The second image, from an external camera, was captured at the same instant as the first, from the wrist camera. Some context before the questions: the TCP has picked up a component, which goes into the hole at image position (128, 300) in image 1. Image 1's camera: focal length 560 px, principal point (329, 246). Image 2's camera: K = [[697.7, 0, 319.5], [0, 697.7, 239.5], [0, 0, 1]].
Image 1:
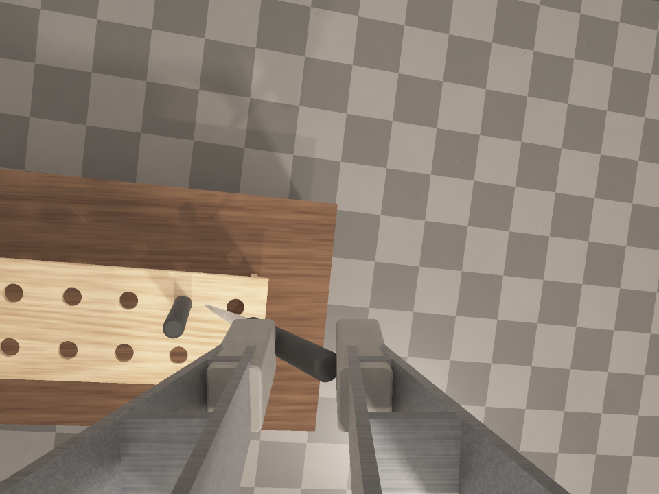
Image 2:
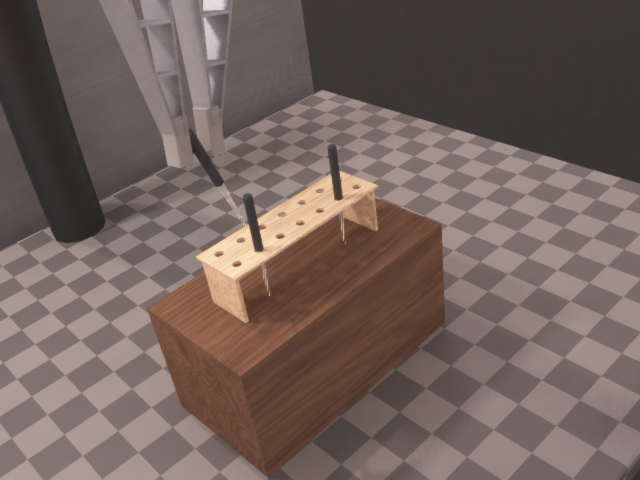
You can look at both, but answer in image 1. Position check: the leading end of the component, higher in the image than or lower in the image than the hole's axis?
higher

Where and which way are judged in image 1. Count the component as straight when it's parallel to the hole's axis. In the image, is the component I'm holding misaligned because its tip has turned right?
No

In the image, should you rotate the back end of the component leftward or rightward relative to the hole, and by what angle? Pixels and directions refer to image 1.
Leftward, 18°

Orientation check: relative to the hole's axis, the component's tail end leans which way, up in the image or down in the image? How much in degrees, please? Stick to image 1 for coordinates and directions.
0 degrees

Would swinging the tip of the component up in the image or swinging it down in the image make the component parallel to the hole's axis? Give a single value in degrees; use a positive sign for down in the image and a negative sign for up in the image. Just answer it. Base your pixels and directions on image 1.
0
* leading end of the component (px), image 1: (206, 305)
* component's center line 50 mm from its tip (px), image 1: (256, 330)
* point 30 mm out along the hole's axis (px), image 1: (114, 314)
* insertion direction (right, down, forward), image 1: [-0.19, -0.07, 0.98]
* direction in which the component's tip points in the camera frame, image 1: [-0.49, -0.06, 0.87]
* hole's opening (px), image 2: (280, 236)
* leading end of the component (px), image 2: (246, 226)
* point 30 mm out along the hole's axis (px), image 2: (273, 203)
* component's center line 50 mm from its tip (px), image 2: (216, 179)
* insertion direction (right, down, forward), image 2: [0.13, 0.81, 0.57]
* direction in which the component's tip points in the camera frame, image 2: [0.32, 0.62, 0.72]
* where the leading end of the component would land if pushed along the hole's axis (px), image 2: (253, 258)
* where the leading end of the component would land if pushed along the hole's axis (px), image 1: (208, 294)

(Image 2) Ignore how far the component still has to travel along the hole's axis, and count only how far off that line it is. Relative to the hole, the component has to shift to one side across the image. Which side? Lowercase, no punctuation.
right
